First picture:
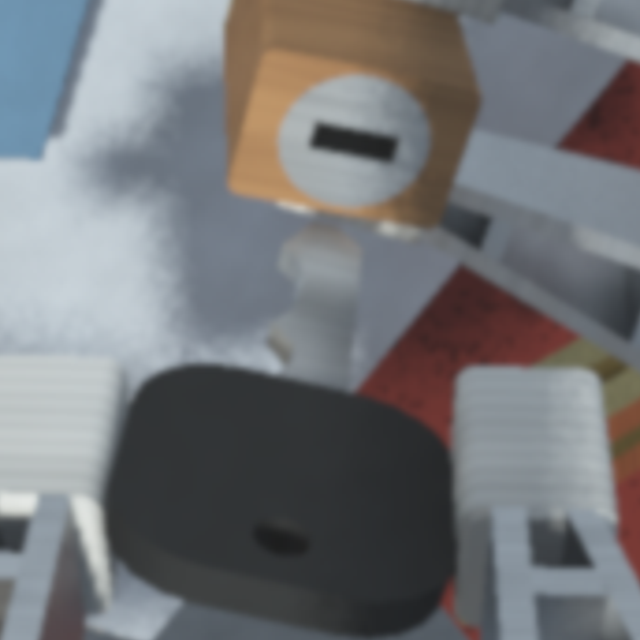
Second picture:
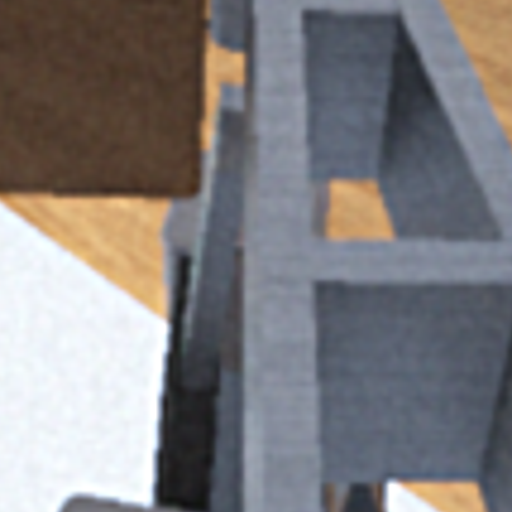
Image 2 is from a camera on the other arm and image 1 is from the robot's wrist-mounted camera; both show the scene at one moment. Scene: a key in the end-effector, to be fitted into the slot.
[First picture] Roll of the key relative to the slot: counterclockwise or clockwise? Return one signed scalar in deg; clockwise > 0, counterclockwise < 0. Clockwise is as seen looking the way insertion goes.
-2
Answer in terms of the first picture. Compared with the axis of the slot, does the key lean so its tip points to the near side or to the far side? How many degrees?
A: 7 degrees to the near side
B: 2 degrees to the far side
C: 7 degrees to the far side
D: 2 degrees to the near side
C
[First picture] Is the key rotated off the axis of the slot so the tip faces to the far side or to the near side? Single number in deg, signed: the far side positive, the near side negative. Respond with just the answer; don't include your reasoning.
7
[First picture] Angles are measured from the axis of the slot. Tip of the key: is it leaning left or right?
Right.
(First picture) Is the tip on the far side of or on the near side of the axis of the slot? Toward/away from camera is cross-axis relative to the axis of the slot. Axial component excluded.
Far side
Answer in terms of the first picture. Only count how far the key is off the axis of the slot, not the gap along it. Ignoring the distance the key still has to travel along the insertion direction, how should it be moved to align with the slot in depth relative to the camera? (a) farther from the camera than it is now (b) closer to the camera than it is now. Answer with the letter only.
b
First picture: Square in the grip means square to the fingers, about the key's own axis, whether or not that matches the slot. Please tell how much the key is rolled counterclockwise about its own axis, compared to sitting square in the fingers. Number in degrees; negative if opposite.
-13
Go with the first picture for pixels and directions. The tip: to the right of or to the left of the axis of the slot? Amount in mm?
3.8 mm left
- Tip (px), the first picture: [322, 234]
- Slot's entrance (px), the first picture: [354, 142]
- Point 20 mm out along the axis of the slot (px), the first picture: [375, 275]
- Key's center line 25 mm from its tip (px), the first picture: [300, 386]
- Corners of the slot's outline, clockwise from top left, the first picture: [315, 120], [400, 137], [392, 163], [307, 147]
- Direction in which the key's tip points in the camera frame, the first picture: [0.04, -0.56, 0.83]
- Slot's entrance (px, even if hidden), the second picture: [86, 92]
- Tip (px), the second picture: [238, 97]
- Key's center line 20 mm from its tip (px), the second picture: [207, 291]
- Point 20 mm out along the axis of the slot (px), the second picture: [87, 322]
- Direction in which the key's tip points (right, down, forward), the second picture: [0.09, -0.74, -0.67]
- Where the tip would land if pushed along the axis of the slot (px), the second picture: [238, 92]
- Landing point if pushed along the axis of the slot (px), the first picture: [321, 232]
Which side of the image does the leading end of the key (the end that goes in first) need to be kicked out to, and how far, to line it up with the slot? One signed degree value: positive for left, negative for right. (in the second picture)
4°
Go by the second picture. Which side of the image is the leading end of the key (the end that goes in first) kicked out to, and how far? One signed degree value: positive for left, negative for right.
-4°
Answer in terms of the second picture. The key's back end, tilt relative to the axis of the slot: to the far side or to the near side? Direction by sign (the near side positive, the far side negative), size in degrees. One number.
-9
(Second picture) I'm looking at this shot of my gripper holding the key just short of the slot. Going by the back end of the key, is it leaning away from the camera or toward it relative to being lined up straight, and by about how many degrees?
Away from the camera, 9°
